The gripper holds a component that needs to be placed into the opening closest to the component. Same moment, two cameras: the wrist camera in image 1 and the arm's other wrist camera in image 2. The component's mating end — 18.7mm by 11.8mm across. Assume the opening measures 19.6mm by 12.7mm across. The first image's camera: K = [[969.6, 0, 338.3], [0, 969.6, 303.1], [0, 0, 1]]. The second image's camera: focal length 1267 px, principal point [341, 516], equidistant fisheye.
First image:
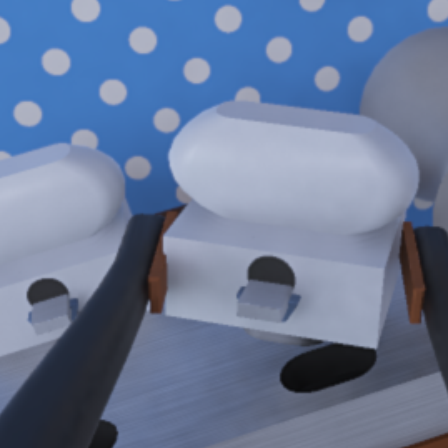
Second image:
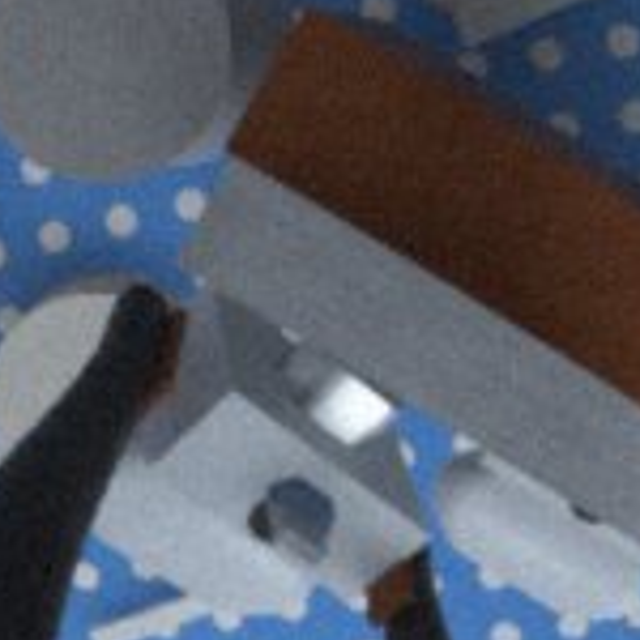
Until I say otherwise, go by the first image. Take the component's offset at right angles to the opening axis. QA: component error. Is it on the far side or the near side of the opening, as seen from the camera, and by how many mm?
Far side, 9.0 mm
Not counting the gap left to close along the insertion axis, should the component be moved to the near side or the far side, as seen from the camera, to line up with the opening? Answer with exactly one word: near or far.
near
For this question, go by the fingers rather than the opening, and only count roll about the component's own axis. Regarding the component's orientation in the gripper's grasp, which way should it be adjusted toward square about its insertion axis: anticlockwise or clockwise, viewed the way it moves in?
Anticlockwise
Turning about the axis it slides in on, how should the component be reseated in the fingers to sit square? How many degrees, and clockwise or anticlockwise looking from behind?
13 degrees anticlockwise
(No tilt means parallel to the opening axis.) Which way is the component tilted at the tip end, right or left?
Left
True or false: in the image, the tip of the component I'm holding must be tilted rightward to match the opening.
True
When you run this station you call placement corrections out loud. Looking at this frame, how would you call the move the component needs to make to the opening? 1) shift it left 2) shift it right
2
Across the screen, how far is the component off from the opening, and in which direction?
5.6 mm to the left
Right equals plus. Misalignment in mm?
-5.6 mm
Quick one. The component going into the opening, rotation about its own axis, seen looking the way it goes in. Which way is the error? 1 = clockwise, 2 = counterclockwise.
1
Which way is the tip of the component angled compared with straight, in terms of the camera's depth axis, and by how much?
Toward the camera, 2°
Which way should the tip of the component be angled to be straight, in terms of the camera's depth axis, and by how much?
Away from the camera, 2°
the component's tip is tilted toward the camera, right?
yes
